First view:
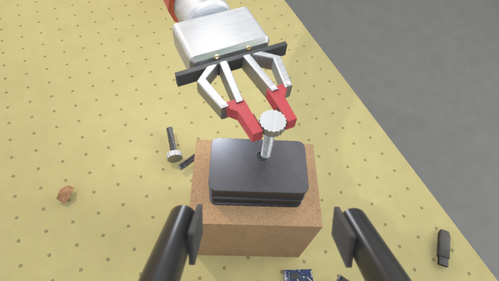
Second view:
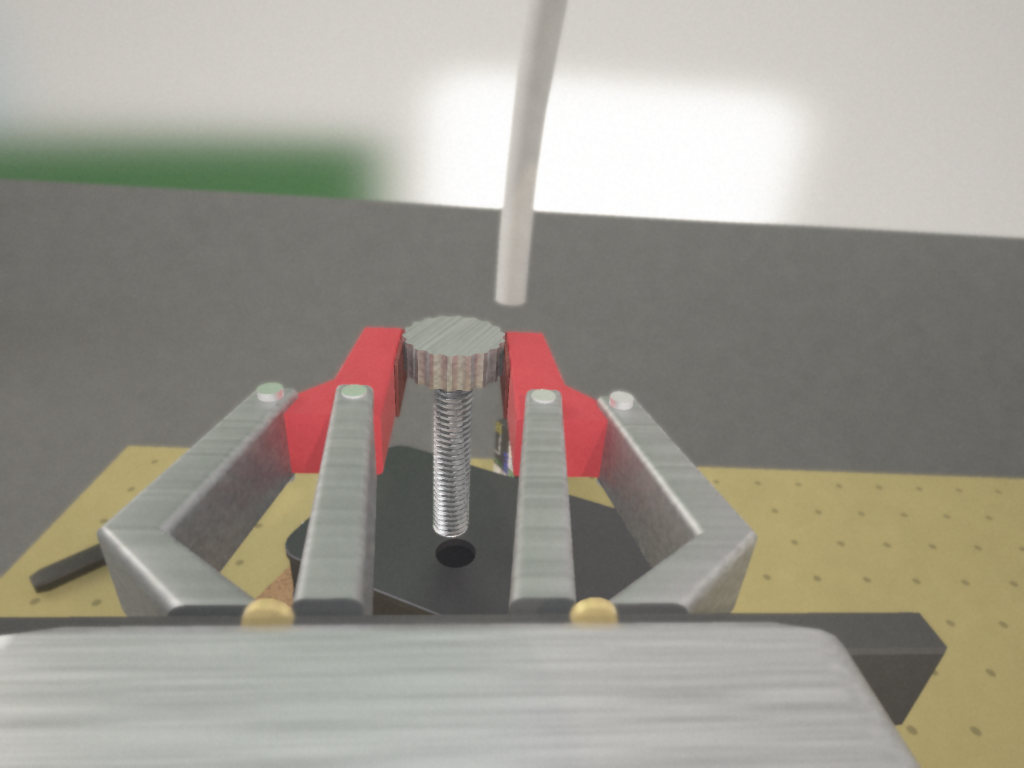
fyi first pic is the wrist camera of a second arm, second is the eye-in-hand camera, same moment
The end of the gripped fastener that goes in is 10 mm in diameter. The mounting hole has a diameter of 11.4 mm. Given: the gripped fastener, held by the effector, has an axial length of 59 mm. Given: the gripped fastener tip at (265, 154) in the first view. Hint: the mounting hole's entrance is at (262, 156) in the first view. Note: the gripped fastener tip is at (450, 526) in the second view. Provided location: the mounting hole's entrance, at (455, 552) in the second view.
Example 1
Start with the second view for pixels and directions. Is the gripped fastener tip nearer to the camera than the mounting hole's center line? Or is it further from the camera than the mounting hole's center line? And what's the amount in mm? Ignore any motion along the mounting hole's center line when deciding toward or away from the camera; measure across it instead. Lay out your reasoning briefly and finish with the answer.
The second view: tip at (450, 526), mounting hole at (455, 552)
The first view: tip at (265, 154), mounting hole at (262, 156)
Let g be the gap along the axis, d the offset away from the second view's camera, and s the offset to the right in the second view
s ≈ -1.6 mm
In the second view it looks 7.1 mm out along the axis: 0.72 g + 0.69 d = 7.1
In the first view it looks 2.5 mm out along the axis: 0.51 g - 0.68 d - 0.52 s = 2.5
Solving: g = 7.1 mm, d = 2.9 mm
Answer: further, 2.9 mm
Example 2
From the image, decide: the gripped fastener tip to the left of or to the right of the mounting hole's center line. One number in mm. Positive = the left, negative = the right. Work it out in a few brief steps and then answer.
Tip at (450, 526), mounting hole at (455, 552)
Gap along the axis ≈ 7.2 mm
Pushed straight in, it lands at (450, 545)
Its miss has a component of 5.5 px to the left
Scale that way ≈ 3.54 px/mm
Offset = 5.5 / 3.54 = 1.6 mm
Answer: +1.6
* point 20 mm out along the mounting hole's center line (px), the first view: (264, 146)
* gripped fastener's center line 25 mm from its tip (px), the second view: (452, 452)
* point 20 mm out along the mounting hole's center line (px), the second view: (456, 496)
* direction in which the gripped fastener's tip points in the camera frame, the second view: [-0.06, 0.88, 0.47]
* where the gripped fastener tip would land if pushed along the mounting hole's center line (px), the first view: (264, 157)
